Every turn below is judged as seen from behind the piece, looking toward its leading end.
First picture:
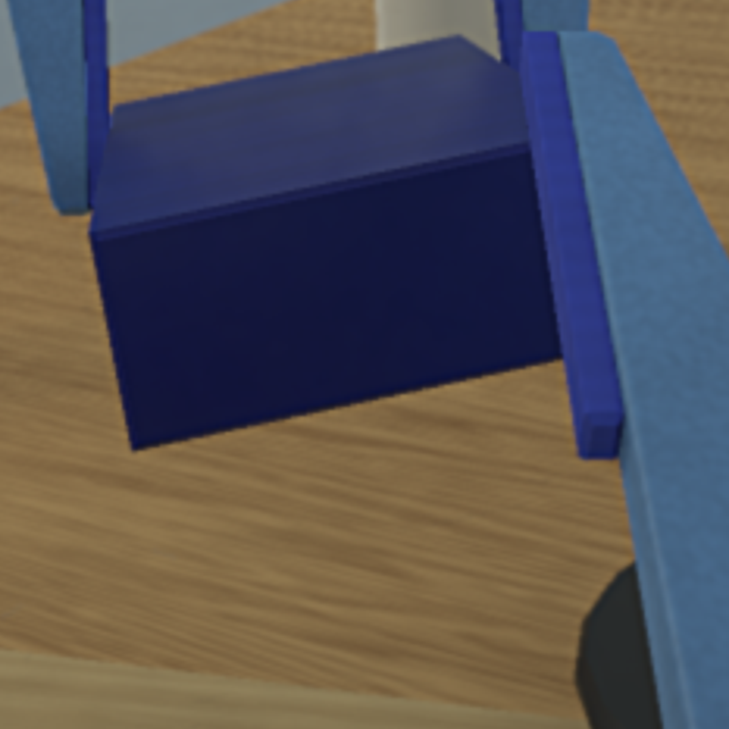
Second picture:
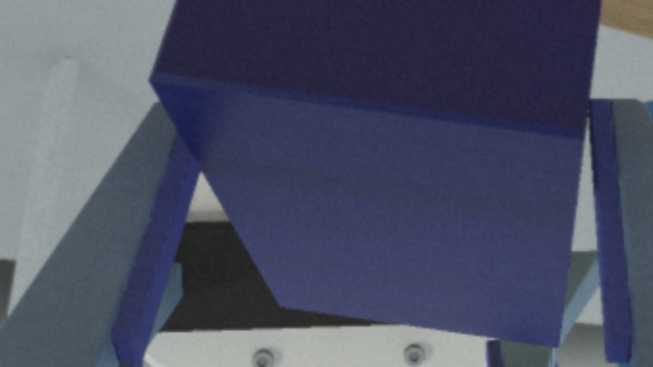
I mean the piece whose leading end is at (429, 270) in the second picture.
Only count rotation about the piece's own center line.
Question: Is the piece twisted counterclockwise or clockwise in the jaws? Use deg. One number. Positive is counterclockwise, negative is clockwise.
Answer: -8
